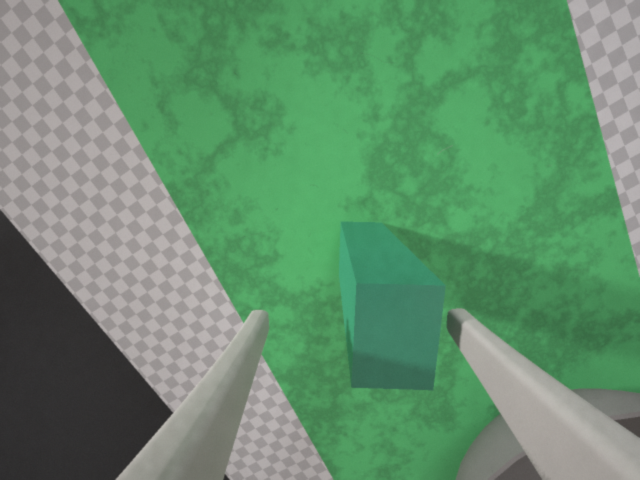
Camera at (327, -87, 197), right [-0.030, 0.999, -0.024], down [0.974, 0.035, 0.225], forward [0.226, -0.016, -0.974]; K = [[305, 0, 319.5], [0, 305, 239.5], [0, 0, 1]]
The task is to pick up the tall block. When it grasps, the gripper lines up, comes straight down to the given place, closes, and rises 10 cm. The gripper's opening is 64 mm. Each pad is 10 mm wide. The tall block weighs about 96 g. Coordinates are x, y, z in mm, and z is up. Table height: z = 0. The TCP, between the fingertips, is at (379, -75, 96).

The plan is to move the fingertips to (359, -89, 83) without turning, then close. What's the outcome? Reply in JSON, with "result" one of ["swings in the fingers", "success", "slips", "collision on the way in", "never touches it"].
{"result": "collision on the way in"}
